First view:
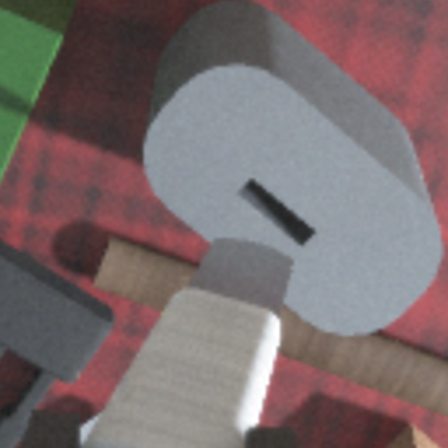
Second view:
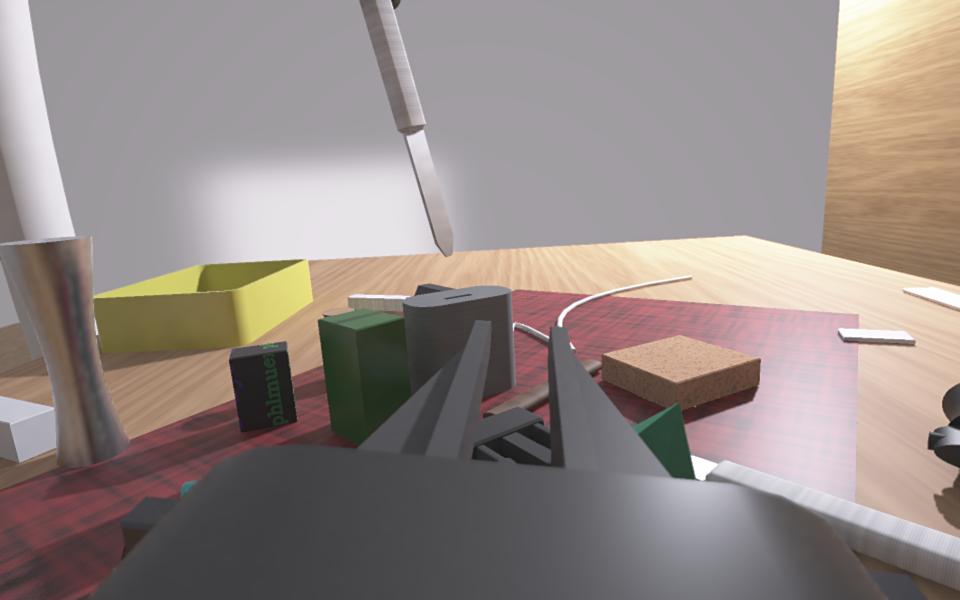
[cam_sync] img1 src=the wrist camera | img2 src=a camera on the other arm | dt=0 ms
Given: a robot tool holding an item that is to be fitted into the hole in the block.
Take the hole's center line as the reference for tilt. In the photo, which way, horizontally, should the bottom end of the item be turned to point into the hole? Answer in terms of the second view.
Left

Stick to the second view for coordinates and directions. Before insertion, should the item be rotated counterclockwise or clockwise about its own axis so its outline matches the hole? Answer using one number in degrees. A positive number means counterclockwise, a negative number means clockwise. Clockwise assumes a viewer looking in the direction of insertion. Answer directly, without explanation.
-27

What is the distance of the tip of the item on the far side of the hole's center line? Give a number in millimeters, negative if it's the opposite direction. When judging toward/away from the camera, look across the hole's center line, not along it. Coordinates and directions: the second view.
-2.5

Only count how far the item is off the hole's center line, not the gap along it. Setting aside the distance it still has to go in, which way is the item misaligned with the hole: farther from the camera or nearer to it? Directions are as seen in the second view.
Nearer
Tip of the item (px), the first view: [257, 245]
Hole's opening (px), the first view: [276, 212]
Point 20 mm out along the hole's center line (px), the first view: [279, 254]
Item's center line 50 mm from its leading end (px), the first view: [229, 310]
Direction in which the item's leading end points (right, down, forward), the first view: [0.20, -0.23, 0.95]
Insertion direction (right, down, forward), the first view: [0.11, -0.41, 0.91]
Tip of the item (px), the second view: [449, 256]
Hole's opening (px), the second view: [458, 296]
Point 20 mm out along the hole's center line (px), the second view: [455, 256]
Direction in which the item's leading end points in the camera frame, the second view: [0.26, 0.94, 0.22]
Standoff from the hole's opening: 20.8 mm
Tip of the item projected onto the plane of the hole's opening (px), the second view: [452, 298]
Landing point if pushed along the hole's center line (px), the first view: [255, 202]

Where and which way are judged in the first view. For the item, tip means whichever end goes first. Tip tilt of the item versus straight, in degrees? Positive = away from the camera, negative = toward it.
+11°

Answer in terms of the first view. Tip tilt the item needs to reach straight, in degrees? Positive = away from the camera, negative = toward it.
-11°

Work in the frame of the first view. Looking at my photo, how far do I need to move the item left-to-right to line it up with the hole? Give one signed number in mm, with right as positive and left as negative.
+3.5 mm
